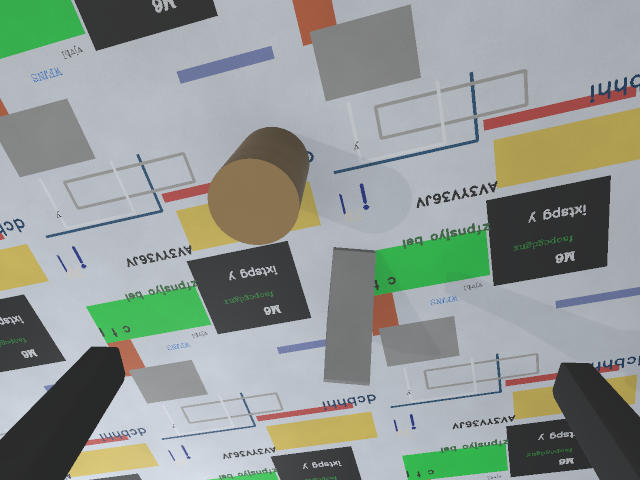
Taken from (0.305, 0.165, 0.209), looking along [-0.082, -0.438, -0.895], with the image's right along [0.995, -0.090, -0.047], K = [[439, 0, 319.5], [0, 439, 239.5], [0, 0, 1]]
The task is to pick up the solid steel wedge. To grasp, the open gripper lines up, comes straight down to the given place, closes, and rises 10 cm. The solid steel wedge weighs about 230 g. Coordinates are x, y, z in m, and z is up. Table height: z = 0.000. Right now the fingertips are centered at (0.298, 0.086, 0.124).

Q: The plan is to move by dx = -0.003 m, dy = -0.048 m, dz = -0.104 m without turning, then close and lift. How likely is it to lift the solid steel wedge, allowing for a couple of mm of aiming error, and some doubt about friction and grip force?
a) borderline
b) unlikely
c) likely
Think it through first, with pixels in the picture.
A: Open fingertips: (233, 295) and (447, 301)
Their height above the table: 0.020 m
Way in: clear.
The fingers overlap it by 0.007 m from their tips.
Width at the pads: 0.022 m
Once gripped, the pads press on it head-on.
Weight: about 230 g
Center of mass: (349, 316), 0.011 m horizontally from the middle of where it's gripped
The pads can hold that.
Answer: c
